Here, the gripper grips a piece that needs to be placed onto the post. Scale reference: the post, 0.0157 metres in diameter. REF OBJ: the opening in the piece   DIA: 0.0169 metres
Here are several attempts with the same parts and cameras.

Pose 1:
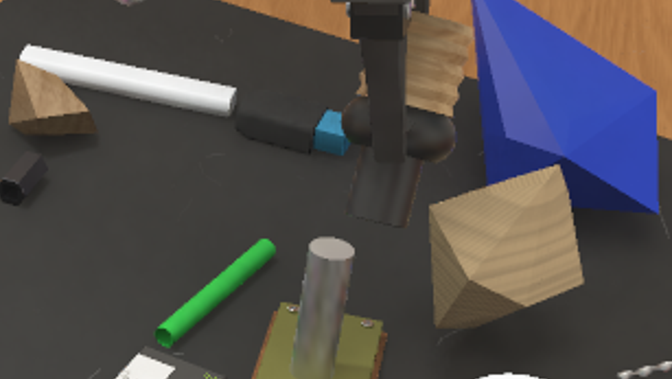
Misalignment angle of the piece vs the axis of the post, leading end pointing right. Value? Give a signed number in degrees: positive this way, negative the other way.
-4
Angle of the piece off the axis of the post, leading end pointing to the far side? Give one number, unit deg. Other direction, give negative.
-25
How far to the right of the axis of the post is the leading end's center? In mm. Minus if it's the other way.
13
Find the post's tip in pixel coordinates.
(331, 248)
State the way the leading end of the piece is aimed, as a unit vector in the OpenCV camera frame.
[-0.23, 0.97, 0.11]

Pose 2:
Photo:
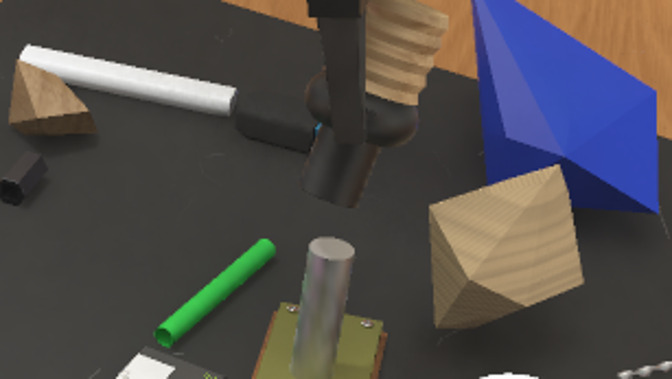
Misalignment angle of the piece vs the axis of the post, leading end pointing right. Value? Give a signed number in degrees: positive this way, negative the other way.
-12
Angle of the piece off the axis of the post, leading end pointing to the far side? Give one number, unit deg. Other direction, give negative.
-15
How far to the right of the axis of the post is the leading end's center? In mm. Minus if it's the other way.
-4
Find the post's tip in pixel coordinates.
(331, 248)
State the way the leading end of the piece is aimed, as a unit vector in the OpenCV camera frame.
[-0.34, 0.90, 0.28]

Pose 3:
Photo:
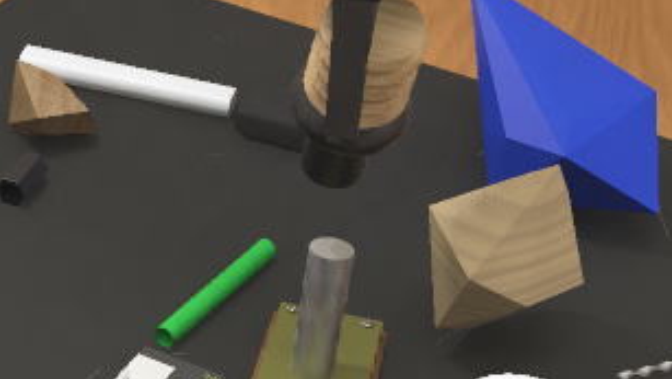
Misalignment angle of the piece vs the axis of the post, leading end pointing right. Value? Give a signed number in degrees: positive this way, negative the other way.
-5
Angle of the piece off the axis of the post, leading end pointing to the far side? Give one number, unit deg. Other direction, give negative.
24
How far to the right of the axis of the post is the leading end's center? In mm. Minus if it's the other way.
-5
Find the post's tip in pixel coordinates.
(331, 248)
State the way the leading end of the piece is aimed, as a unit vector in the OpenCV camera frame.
[-0.14, 0.55, 0.83]

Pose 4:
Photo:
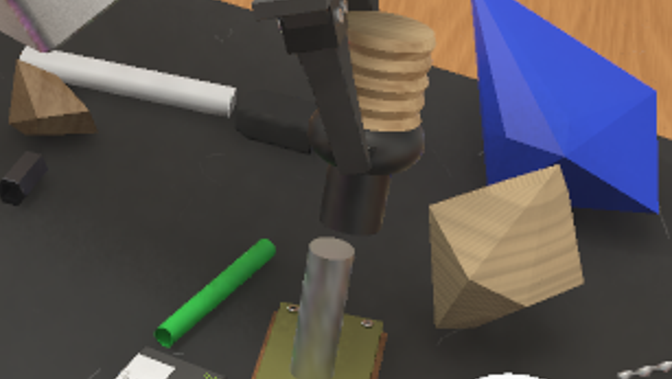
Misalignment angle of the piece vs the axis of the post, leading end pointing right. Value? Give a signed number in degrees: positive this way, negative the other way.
-1
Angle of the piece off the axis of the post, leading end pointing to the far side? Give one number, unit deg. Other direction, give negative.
-6
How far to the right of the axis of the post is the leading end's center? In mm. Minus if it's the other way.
5
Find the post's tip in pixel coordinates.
(331, 248)
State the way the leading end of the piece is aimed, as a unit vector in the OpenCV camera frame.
[-0.14, 0.89, 0.43]
